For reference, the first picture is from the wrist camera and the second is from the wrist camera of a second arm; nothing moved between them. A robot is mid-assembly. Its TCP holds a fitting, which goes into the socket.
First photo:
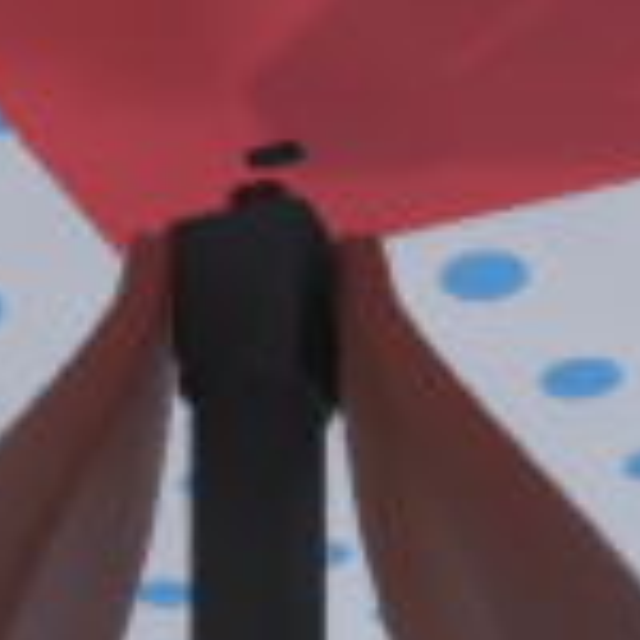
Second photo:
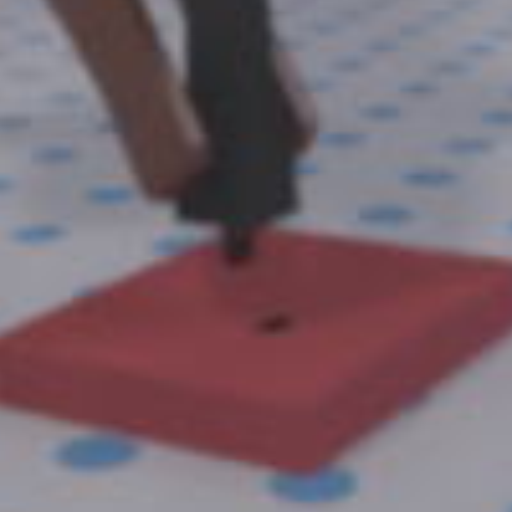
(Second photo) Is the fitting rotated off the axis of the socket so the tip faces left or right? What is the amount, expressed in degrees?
0°

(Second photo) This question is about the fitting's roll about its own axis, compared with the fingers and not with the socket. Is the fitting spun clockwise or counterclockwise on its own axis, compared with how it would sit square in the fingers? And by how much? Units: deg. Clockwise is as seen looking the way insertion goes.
Can't tell exactly from this view: somewhere between 17° counterclockwise and 51° counterclockwise. A closer look or another angle would help.

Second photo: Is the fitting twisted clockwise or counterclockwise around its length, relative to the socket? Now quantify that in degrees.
Can't tell exactly from this view: somewhere between 6° clockwise and 28° counterclockwise. I'd look again from closer, or from another side.

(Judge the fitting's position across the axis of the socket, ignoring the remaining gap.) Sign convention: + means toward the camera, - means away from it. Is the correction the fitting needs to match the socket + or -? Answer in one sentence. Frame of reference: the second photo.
The correction is +.

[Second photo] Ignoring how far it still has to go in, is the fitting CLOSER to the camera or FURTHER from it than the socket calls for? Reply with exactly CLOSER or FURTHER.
FURTHER

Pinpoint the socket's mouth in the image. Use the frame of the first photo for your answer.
[274, 156]

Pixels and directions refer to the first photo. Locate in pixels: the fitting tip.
[257, 191]

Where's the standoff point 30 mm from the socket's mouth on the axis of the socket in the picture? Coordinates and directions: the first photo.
[276, 431]

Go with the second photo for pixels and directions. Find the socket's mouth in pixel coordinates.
[273, 325]

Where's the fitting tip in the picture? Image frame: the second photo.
[239, 260]

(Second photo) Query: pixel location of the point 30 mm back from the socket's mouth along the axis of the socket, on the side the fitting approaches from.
[262, 99]

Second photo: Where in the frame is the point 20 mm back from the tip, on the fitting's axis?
[232, 111]

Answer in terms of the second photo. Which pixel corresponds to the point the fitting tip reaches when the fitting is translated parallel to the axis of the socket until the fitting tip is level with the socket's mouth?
[242, 319]

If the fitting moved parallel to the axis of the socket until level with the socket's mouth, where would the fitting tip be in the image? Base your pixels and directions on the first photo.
[257, 124]

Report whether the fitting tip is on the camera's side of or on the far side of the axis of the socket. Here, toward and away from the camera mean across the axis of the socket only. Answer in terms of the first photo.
Camera's side

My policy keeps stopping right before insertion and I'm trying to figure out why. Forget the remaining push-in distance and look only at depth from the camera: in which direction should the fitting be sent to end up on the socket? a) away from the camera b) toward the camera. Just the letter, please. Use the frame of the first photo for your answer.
a
